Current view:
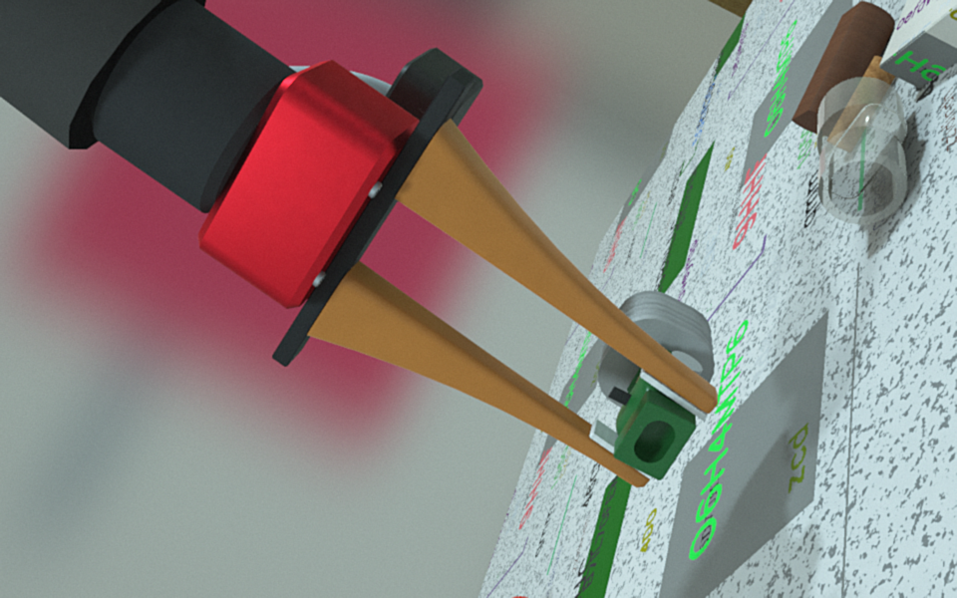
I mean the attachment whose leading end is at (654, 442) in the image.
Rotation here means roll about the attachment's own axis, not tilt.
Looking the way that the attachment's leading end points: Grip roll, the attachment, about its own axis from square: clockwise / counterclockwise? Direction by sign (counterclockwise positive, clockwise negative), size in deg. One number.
-8
